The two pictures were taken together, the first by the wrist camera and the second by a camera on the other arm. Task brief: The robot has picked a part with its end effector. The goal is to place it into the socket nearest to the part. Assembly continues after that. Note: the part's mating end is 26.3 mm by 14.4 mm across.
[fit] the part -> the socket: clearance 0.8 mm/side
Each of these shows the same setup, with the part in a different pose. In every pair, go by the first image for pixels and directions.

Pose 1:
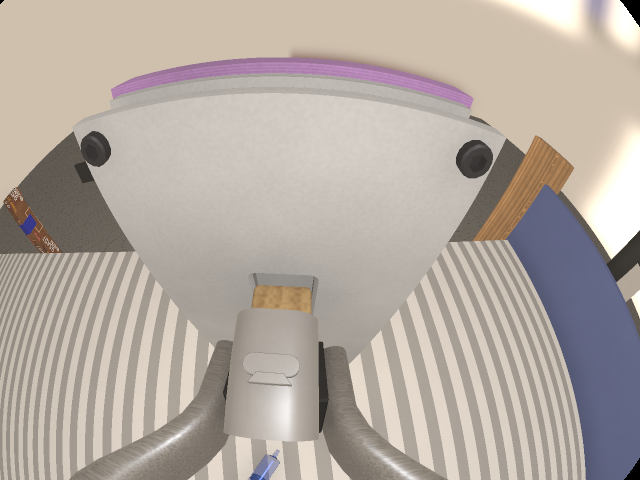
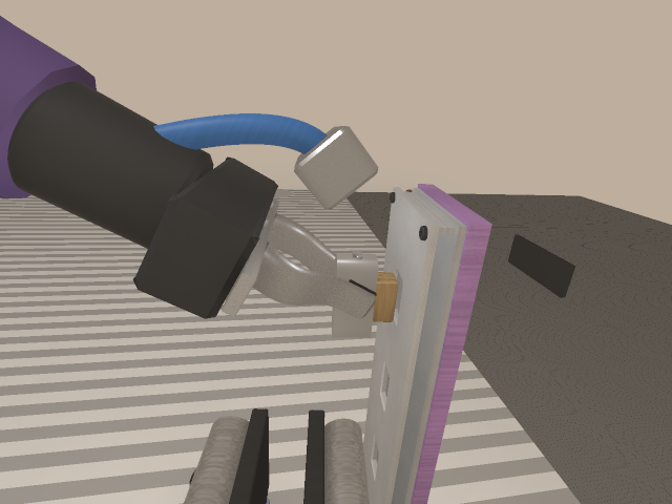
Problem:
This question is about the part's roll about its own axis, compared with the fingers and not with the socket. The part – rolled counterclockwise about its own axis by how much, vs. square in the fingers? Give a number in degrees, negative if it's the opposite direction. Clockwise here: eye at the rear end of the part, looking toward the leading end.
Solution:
0.0
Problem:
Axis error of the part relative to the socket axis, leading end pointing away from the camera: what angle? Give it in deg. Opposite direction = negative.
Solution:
0.0
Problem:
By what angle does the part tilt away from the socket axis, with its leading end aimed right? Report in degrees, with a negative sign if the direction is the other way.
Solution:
0.0
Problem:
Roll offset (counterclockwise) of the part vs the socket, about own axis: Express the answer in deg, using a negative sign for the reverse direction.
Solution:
0.0
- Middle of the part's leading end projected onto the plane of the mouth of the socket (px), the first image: (284, 301)

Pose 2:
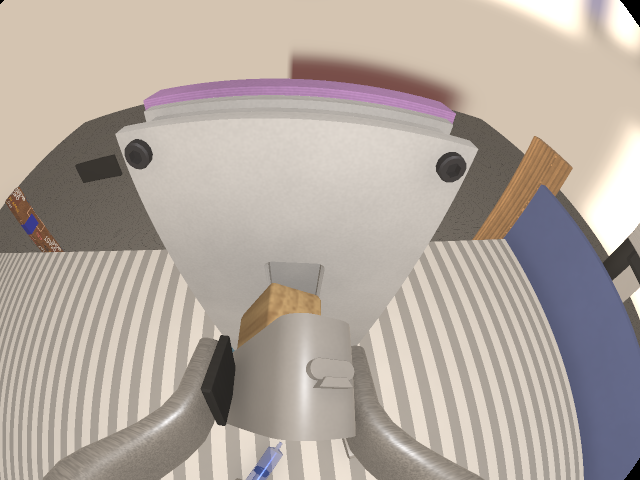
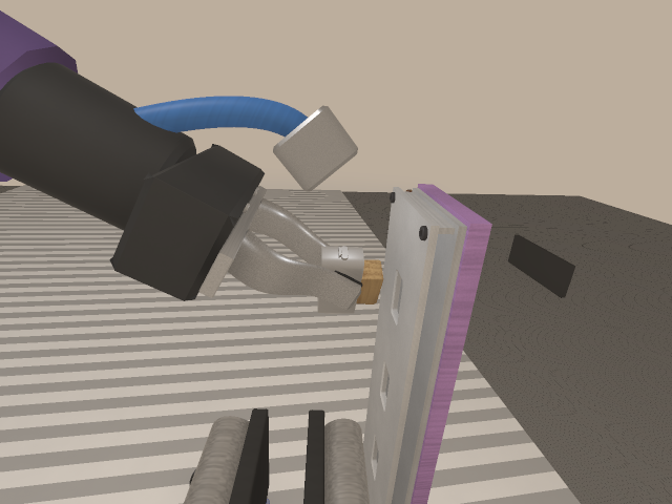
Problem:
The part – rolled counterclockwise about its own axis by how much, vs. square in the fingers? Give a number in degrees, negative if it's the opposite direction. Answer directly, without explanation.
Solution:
-27.0
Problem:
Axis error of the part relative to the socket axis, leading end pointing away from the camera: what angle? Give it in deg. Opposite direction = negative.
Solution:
0.0
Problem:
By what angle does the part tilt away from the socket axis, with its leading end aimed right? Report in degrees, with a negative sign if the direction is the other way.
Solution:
0.0
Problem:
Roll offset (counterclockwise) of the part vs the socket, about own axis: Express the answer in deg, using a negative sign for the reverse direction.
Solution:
-27.0
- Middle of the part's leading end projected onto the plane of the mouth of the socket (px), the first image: (279, 276)

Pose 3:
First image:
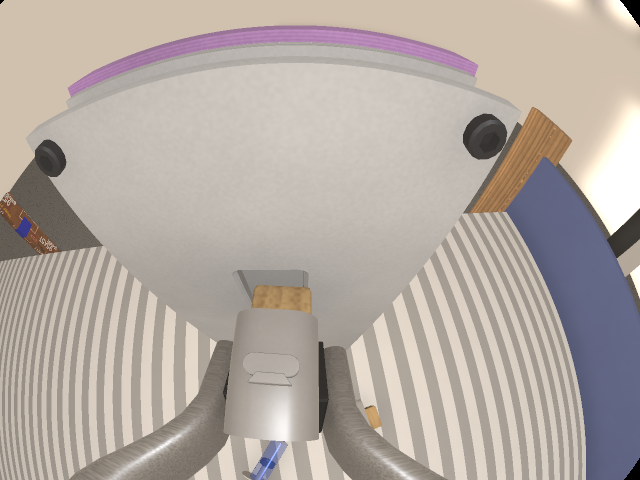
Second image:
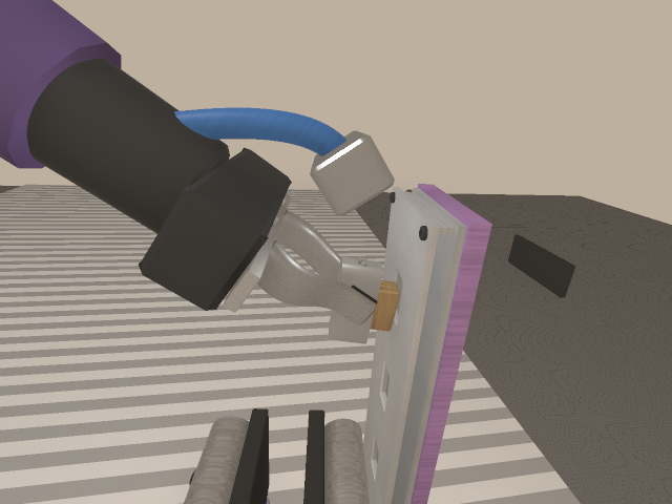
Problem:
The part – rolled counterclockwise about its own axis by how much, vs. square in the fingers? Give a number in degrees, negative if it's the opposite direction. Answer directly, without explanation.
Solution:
0.0
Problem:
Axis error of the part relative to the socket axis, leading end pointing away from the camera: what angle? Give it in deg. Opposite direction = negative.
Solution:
5.5
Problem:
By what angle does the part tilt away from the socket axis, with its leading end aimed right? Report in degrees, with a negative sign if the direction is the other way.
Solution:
3.3
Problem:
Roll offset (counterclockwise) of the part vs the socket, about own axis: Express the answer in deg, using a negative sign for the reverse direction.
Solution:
-1.6
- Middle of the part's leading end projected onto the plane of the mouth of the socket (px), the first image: (284, 302)

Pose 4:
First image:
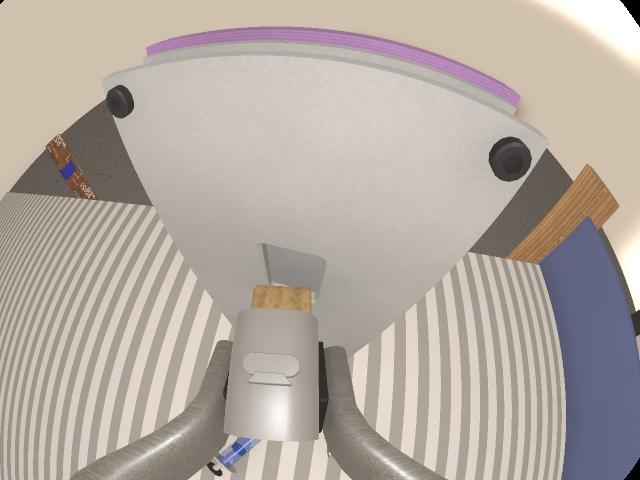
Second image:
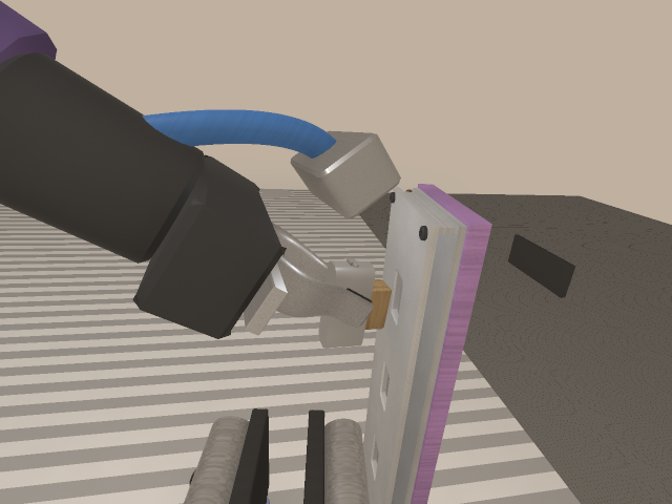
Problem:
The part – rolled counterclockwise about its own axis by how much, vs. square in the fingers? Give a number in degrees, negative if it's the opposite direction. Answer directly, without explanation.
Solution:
0.0
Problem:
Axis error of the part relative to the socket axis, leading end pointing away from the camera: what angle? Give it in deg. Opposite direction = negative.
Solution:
6.8
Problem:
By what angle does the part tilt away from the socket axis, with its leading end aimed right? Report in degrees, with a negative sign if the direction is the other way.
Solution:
-11.8
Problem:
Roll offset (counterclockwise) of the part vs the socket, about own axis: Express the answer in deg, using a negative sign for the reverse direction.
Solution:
0.6
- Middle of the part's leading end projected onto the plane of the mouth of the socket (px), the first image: (290, 285)

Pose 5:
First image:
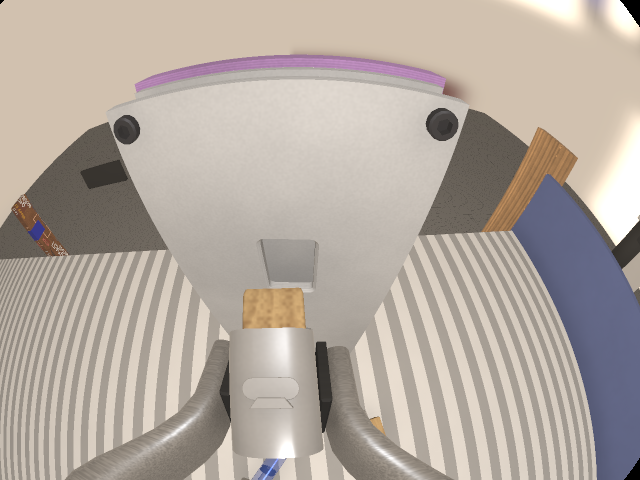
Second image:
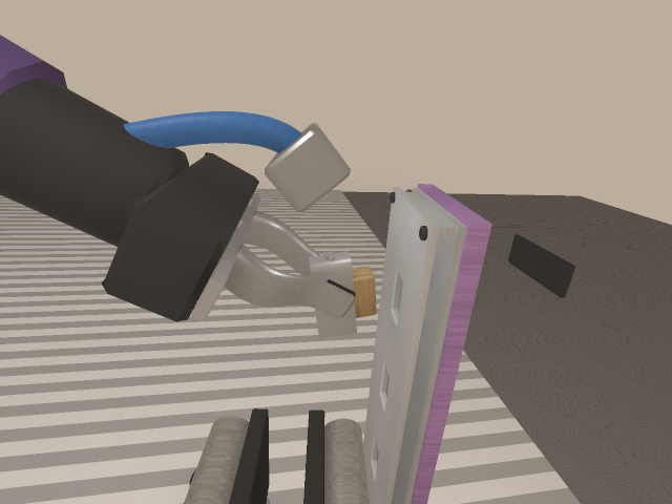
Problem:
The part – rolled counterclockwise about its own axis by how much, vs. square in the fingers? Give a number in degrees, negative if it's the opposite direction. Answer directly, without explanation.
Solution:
-0.4
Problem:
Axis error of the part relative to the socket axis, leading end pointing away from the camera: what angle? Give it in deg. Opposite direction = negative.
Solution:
-7.9
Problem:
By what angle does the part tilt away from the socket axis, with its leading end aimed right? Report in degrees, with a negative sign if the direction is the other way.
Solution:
-5.8
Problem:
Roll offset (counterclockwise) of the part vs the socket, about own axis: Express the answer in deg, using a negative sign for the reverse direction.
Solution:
-2.4
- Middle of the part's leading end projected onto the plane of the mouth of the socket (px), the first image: (279, 264)
